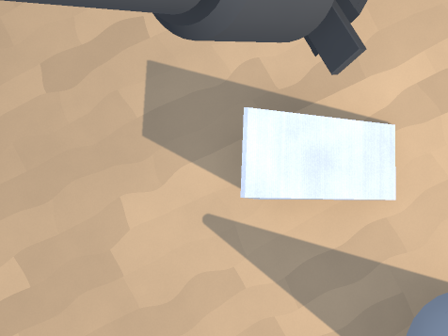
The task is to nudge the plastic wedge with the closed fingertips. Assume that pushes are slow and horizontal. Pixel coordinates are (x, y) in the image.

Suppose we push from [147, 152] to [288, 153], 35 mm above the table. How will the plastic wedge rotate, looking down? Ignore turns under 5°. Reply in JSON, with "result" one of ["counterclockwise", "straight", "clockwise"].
{"result": "straight"}
